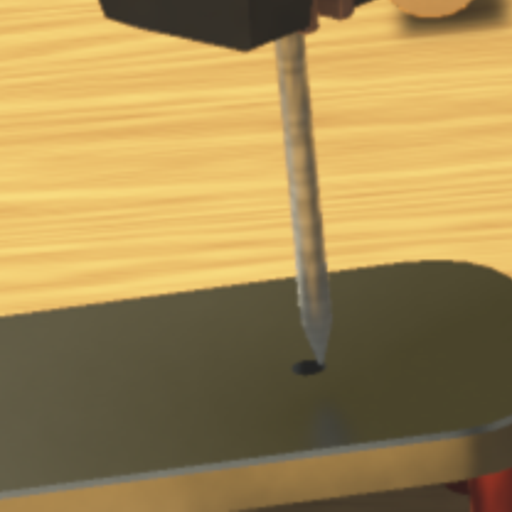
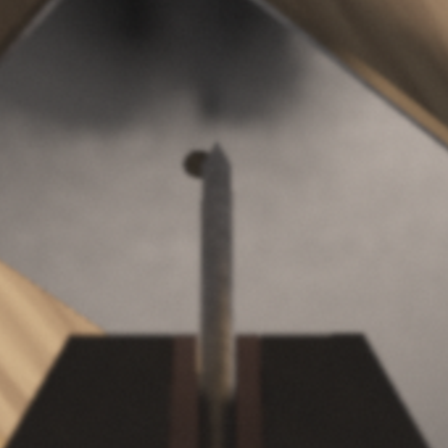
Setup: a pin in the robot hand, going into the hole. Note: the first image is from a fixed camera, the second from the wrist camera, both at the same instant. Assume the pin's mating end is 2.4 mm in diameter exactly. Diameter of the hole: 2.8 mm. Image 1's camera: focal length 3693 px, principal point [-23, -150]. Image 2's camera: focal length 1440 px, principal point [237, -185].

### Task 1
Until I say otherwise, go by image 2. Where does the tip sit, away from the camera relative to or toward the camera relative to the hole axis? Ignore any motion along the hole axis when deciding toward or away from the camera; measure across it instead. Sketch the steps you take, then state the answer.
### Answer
Image 2: tip at [216, 144], hole at [199, 164]
Image 1: tip at [320, 363], hole at [308, 367]
Let g be the gap along the axis, d the offset away from image 2's camera, and s the offset to the right in image 2
s ≈ 1.6 mm
In image 2 it looks -1.5 mm out along the axis: 0.52 g + 0.85 d - 0.01 s = -1.5
In image 1 it looks 0.2 mm out along the axis: 0.9 g + 0.29 d - 0.32 s = 0.2
Solving: g = 1.7 mm, d = -2.8 mm
Final answer: toward
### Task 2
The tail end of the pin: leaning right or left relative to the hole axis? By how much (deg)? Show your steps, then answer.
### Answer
Tip at [216, 144]
30 mm back along its center line: [216, 410]
If it were straight, that would be at [241, 402]
The difference has a component of 25.5 px left
At about 16.44 px/mm, that's 25.5 / 16.44 = 1.6 mm
Its tail end leans asin(1.6 / 30) = 3° that way, so its tip points right
Final answer: 3° left
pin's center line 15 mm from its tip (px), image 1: [303, 182]
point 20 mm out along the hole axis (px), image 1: [279, 133]
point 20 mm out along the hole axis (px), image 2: [210, 319]
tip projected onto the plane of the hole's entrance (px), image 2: [215, 133]
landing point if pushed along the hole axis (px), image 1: [323, 383]
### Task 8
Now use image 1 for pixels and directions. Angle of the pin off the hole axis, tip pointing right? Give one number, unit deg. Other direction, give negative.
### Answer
-1
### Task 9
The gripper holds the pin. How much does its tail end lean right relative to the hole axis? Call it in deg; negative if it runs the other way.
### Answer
1
